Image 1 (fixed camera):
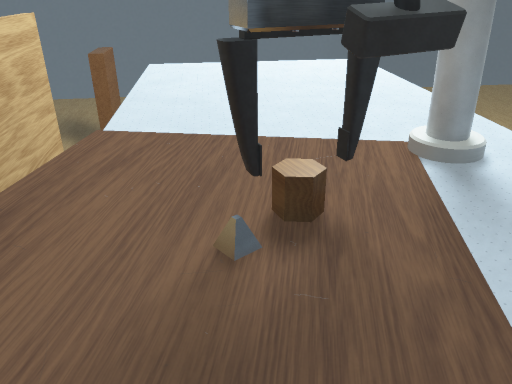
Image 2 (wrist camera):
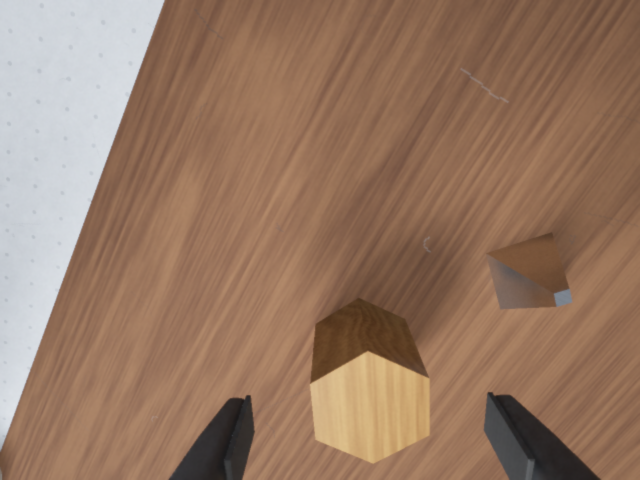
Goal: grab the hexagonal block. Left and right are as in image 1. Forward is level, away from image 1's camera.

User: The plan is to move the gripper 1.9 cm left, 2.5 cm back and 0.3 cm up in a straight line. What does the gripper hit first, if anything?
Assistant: Nothing
